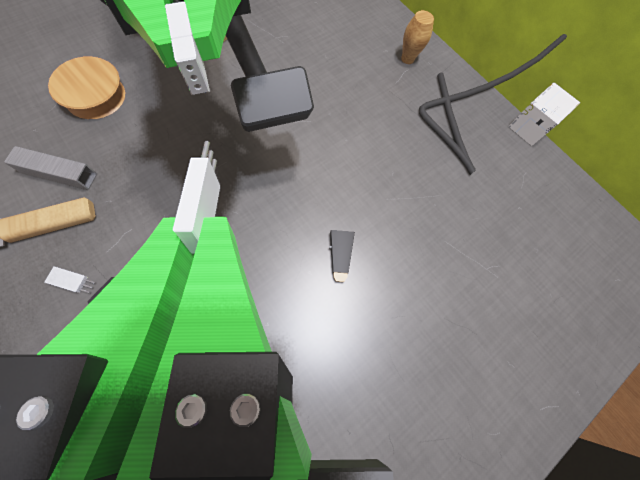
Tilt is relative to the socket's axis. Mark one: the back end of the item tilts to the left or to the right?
left
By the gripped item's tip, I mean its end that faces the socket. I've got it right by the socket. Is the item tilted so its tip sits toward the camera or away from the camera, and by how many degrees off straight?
Tip away from the camera, 8°
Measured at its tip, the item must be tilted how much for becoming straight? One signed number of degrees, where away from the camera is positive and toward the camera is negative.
-8°
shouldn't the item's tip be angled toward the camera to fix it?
yes
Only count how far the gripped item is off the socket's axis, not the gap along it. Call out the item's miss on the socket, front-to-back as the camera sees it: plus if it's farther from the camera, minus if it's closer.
+3 mm
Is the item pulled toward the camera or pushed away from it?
pushed
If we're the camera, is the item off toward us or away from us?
away from us
